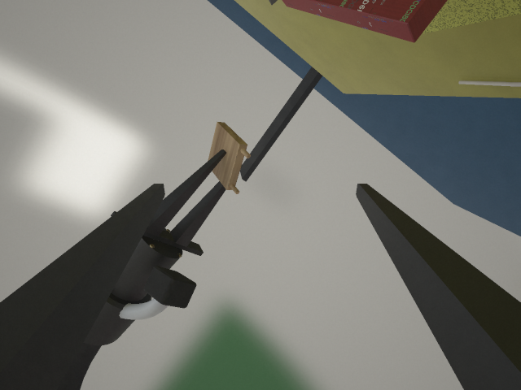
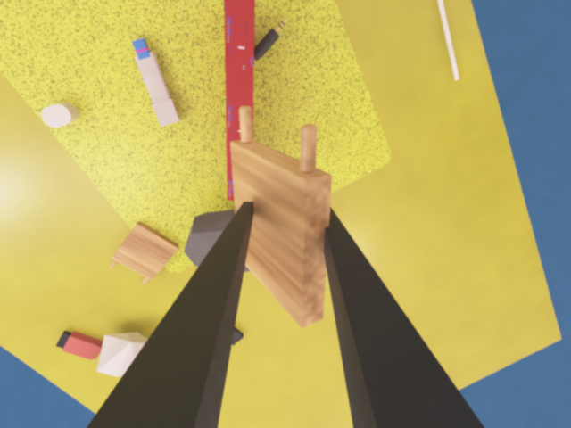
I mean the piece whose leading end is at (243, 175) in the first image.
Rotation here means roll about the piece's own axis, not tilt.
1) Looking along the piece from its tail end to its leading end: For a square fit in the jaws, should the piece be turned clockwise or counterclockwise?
Counterclockwise
